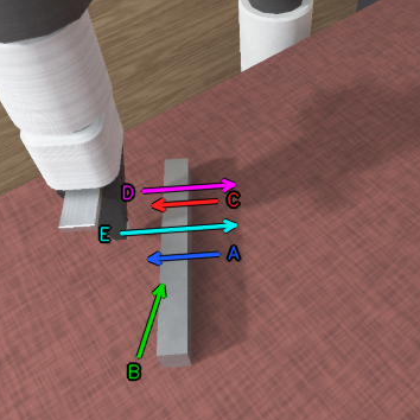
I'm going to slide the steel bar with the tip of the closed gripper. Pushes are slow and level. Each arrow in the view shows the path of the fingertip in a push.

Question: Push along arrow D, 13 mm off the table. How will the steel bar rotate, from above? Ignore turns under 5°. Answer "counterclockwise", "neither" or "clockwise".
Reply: clockwise
